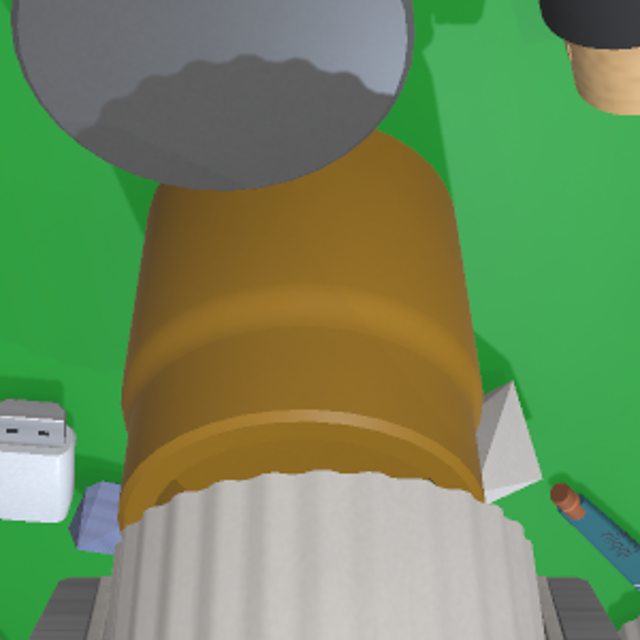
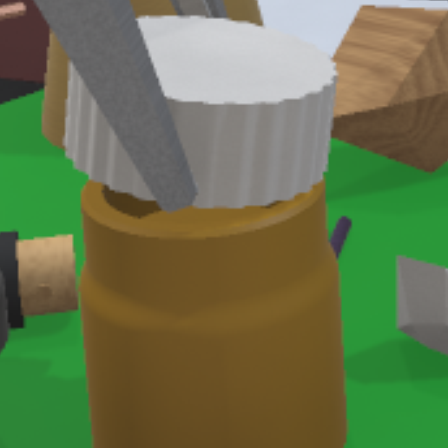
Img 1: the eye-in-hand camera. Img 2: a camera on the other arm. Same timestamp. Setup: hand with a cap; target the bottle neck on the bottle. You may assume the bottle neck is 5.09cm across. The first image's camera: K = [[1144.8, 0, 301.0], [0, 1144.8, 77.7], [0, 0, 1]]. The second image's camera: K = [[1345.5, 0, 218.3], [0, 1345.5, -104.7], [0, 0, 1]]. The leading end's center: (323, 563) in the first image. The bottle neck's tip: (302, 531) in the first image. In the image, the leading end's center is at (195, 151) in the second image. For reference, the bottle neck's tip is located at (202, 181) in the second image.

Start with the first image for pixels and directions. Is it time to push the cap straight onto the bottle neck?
Not yet. Swing the cap's tail end 9 degrees to the near side, pivoting on its leading end. Move the cap 3 mm left and 1 mm to the far side. Then slide it straight on.
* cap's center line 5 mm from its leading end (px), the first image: (323, 602)
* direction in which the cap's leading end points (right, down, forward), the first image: [0.00, -0.72, 0.70]
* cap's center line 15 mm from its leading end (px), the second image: (202, 83)
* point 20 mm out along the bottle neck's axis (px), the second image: (195, 89)
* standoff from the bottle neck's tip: 6 mm
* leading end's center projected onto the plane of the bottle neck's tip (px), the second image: (197, 176)
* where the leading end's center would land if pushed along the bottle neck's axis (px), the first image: (322, 525)
